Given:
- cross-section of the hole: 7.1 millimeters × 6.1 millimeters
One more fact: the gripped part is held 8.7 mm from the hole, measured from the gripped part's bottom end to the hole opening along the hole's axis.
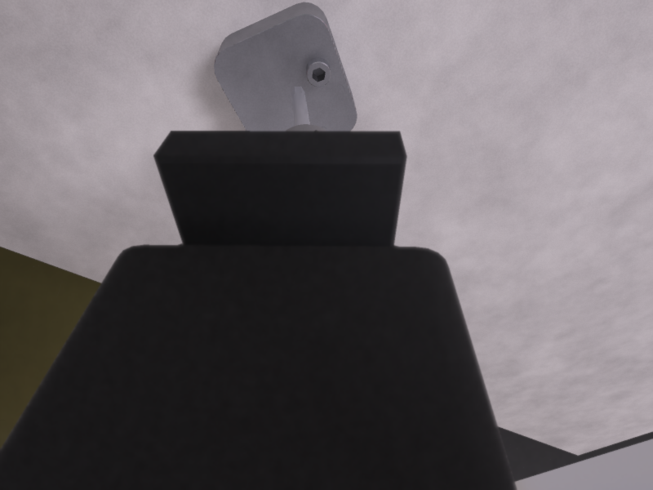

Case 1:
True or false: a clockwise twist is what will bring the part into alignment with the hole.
False
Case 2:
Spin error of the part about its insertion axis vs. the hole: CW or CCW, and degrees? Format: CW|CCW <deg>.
CW 21
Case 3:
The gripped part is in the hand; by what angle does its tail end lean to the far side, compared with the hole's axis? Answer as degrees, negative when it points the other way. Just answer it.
-4
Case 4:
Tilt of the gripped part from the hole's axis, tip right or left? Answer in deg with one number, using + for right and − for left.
-2
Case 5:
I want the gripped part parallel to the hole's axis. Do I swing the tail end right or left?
left
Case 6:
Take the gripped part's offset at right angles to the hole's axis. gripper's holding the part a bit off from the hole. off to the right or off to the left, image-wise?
to the left
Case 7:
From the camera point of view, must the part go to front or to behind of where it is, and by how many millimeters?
To front, 4 mm
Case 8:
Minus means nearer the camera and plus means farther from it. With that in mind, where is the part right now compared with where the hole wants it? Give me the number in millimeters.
+4 mm
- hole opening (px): [318, 74]
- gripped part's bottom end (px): [298, 92]
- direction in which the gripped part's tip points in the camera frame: [-0.10, -0.63, 0.77]
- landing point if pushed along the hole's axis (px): [297, 84]
